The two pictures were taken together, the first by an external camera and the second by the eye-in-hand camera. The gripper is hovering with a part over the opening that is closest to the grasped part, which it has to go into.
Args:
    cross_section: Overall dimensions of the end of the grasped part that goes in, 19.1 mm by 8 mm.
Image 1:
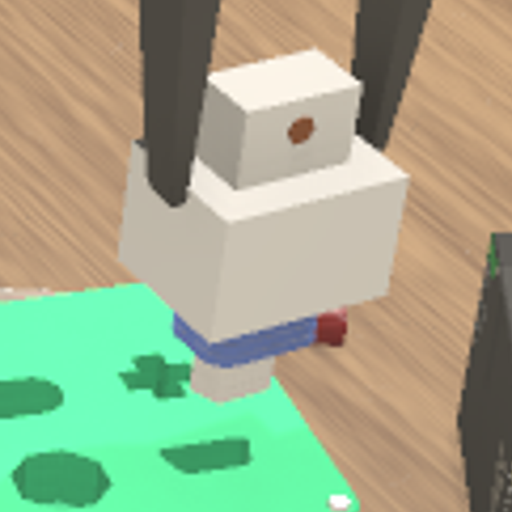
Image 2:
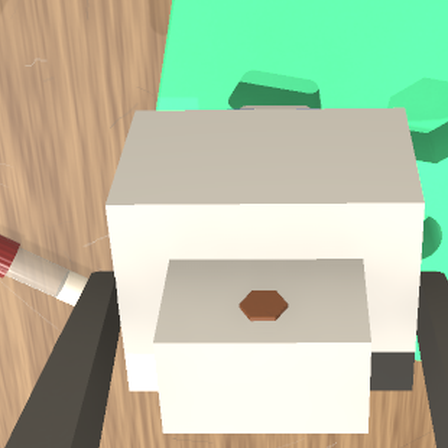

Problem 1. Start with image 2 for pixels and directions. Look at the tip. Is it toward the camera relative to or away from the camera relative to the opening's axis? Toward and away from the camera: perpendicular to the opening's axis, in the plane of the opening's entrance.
Toward
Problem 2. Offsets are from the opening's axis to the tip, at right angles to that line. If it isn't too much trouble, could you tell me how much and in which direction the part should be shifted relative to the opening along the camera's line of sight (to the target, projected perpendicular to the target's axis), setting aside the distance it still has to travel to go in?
5 mm away from the camera
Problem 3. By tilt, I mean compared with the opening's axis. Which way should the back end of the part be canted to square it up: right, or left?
It should be canted right.
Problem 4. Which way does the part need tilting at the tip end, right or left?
Left
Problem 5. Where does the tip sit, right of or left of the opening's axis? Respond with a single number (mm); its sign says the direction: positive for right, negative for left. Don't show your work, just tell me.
-1
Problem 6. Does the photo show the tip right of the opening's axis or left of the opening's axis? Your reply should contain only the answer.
Left
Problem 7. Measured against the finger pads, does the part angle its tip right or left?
Right
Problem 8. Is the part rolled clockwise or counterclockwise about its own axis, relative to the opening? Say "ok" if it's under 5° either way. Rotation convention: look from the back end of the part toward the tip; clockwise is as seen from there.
Counterclockwise
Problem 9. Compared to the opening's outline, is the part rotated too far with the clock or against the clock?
against
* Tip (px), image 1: x=233, y=388
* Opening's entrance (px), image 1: x=209, y=456
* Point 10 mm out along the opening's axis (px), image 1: x=214, y=419
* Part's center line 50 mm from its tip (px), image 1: x=265, y=188
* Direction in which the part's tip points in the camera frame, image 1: [-0.06, 0.78, 0.62]
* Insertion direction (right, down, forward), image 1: [-0.03, 0.77, 0.63]
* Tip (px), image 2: x=275, y=122
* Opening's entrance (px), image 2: x=278, y=95
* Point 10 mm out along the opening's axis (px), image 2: x=278, y=116
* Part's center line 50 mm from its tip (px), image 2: x=268, y=273
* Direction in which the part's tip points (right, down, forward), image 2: [0.03, -0.50, 0.87]
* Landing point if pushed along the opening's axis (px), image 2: x=274, y=76
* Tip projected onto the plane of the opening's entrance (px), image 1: x=223, y=466
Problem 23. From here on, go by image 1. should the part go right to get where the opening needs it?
no
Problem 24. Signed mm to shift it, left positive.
3 mm
